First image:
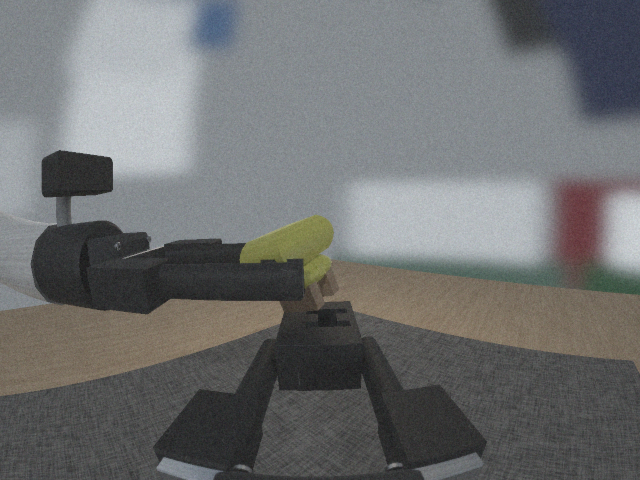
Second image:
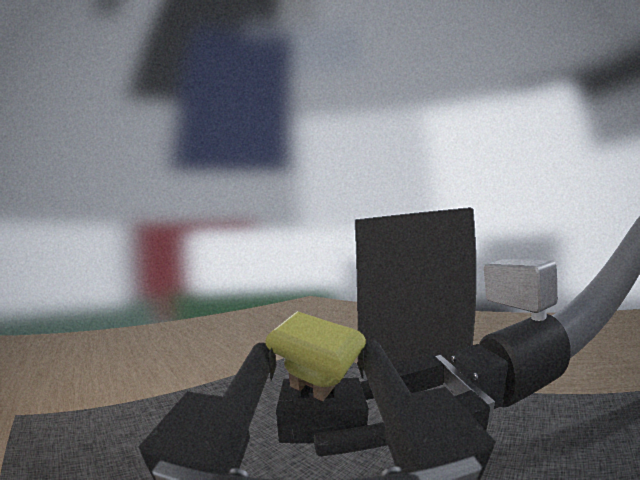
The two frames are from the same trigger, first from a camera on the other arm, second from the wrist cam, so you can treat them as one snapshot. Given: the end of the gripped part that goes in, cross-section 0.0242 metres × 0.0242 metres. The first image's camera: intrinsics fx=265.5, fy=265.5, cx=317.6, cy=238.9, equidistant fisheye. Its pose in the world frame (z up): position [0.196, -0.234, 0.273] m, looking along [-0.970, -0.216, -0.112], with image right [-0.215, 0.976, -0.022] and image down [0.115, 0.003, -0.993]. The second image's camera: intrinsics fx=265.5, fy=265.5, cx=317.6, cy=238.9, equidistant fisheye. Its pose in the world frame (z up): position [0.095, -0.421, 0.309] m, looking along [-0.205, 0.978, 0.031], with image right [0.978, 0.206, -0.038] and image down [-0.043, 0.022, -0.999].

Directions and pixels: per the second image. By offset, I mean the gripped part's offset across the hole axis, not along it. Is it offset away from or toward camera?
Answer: Toward

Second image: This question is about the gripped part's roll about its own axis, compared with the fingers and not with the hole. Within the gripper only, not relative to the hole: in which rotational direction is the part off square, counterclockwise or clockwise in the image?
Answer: Clockwise

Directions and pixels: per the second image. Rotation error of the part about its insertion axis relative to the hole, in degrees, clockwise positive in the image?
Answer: +32

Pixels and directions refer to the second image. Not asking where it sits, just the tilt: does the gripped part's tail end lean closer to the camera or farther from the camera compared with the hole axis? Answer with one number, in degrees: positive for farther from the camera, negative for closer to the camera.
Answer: -19

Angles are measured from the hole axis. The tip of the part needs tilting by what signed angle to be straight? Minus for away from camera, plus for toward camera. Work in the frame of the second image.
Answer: +19°
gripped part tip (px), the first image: (312, 301)
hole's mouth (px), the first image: (327, 317)
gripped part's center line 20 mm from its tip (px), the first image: (299, 269)
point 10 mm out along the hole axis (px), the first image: (327, 301)
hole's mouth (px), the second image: (317, 389)
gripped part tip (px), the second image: (316, 382)
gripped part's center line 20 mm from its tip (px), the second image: (315, 361)
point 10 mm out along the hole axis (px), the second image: (316, 377)
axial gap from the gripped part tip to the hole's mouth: 10 mm
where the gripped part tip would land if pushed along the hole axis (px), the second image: (316, 395)
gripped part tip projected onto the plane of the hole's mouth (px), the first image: (312, 317)
